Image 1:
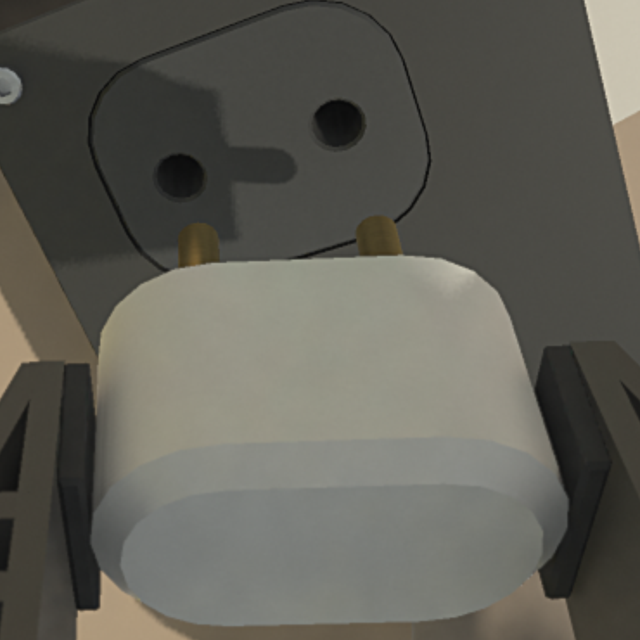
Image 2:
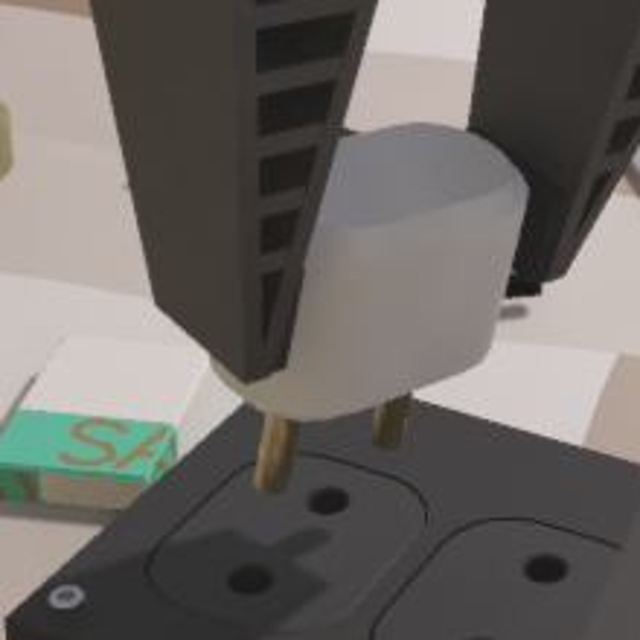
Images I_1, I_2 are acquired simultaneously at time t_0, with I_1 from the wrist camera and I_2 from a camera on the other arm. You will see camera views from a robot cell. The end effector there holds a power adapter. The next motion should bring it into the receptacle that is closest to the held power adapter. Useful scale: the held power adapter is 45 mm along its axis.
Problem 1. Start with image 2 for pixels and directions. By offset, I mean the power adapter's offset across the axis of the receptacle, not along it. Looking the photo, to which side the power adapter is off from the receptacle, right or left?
Right
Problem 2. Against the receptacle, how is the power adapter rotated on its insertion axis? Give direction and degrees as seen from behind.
Clockwise 21°
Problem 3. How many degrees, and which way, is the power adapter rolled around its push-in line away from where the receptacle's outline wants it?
21° clockwise.
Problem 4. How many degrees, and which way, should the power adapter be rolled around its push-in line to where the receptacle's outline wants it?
21° counterclockwise.
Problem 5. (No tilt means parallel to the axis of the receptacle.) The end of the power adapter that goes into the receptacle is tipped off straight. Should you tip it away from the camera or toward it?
toward
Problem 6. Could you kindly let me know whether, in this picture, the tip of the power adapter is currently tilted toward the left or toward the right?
The tip is tilted toward the left.
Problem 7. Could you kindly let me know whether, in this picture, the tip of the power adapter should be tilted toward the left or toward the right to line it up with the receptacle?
The tip should be tilted toward the right.
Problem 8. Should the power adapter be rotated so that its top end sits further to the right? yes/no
no
